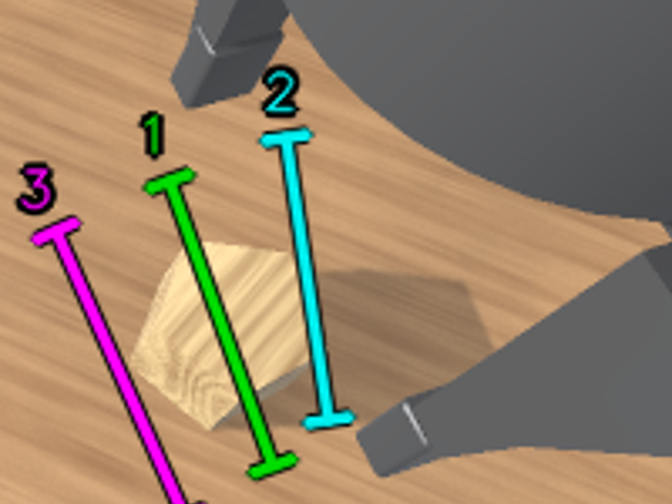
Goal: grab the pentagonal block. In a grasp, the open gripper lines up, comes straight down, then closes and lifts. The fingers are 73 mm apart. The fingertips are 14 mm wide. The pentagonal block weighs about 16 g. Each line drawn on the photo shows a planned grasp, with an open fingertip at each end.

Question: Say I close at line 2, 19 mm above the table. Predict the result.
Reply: A finger catches its edge, and pushes it aside.
